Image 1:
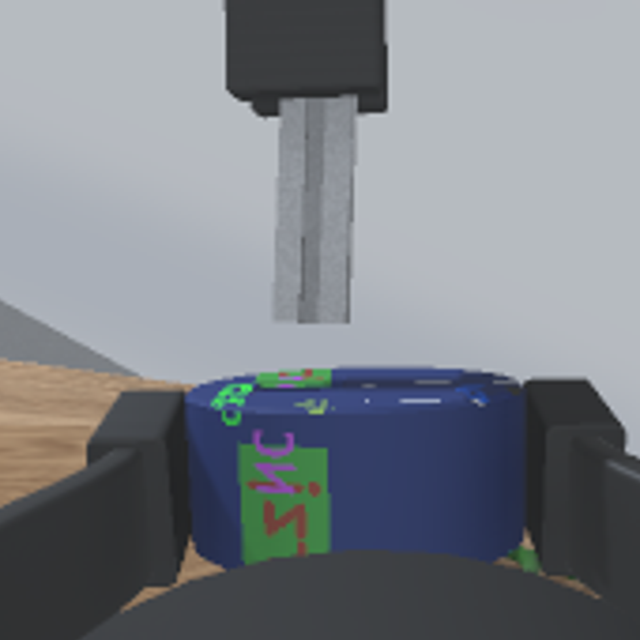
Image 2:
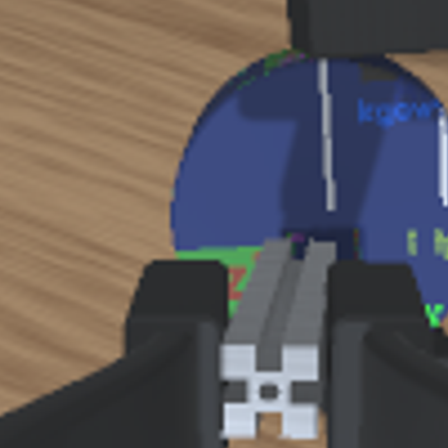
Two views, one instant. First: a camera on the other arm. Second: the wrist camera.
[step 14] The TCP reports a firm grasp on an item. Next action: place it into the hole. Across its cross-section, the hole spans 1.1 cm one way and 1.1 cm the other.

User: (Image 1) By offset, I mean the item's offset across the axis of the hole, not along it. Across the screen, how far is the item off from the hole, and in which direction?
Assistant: 1.8 mm to the right
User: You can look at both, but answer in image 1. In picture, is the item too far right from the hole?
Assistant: Yes
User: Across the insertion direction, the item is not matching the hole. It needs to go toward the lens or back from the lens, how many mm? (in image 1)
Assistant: Toward the lens, 3.6 mm.
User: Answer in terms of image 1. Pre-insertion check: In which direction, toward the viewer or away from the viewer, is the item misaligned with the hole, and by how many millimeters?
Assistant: Away from the viewer, 3.6 mm
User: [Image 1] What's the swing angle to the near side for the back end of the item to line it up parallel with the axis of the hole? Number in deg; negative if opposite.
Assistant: 4
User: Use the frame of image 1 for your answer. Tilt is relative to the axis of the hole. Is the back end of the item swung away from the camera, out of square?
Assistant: Yes
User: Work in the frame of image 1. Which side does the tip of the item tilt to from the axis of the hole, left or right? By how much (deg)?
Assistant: 4° left
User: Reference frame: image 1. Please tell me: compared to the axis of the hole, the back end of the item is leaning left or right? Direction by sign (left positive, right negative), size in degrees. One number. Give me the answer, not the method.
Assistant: -4
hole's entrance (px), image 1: [301, 385]
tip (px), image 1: [312, 323]
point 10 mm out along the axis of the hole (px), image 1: [298, 313]
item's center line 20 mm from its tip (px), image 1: [316, 183]
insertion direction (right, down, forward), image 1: [0.03, 0.99, 0.16]
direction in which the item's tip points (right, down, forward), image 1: [-0.03, 1.00, 0.09]
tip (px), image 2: [300, 275]
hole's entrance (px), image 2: [324, 268]
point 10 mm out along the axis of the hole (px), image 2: [326, 288]
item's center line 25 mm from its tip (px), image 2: [288, 320]
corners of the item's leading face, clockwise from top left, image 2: [265, 239], [336, 241], [335, 310], [265, 308]
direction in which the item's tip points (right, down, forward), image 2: [0.08, -0.25, 0.96]
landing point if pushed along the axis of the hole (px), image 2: [299, 259]
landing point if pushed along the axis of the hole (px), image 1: [313, 381]
